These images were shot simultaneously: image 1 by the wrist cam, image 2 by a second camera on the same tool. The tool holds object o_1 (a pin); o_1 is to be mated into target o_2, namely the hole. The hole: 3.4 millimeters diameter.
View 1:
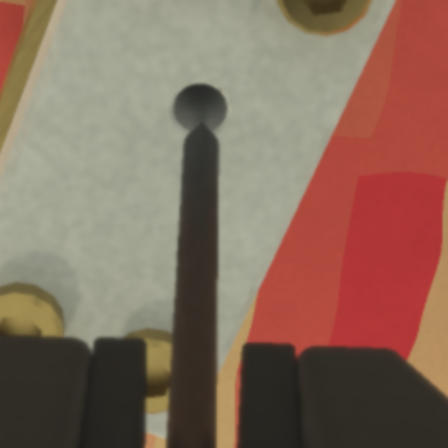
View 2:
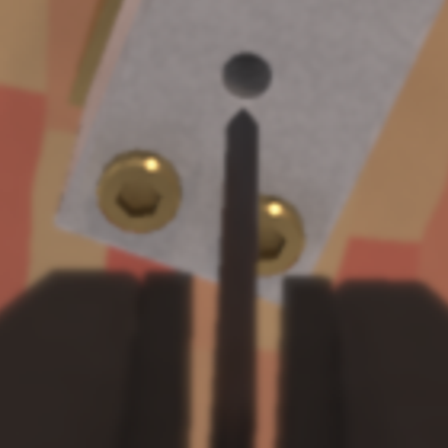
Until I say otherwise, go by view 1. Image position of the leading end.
(201, 124)
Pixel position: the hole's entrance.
(200, 109)
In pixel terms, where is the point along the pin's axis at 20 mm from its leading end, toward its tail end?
(196, 289)
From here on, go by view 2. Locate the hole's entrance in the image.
(246, 77)
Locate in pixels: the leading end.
(243, 109)
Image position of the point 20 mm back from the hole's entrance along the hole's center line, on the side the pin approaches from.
(242, 223)
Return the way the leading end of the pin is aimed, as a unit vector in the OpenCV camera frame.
[0.03, -0.44, 0.90]
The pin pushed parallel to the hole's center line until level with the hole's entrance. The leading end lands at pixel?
(244, 86)
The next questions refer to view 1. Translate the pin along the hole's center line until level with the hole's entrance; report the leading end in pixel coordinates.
(202, 100)
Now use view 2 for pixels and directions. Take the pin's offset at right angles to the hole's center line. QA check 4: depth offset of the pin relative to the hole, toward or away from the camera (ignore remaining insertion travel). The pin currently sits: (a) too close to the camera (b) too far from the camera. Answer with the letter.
b
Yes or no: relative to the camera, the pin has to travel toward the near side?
Yes
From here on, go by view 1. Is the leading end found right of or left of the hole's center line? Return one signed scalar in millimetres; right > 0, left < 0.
0.1
